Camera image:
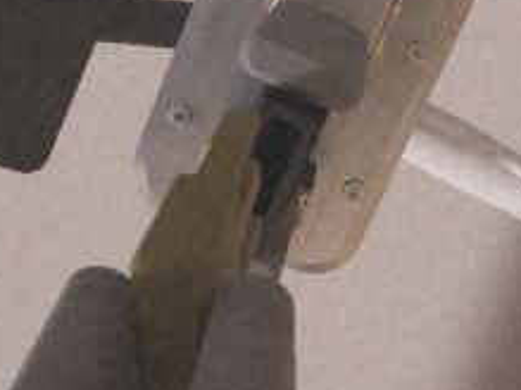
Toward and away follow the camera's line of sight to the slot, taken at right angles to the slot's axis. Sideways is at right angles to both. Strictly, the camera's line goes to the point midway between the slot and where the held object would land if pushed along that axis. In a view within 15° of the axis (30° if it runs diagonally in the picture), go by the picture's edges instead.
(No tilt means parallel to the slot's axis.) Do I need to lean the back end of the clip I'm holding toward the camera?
Yes.

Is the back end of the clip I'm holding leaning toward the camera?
No.

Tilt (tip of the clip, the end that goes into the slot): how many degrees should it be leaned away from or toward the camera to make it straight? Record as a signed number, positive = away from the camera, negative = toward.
9°

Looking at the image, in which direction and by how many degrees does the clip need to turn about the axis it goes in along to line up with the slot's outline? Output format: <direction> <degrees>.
clockwise 22

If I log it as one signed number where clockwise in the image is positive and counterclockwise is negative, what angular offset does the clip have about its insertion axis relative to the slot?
-22°

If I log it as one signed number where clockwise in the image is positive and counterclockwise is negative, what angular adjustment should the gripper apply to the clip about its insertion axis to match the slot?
22°

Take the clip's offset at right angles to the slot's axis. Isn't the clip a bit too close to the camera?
Yes

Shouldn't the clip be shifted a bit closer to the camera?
No

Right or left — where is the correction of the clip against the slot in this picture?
Right

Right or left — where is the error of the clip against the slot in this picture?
Left
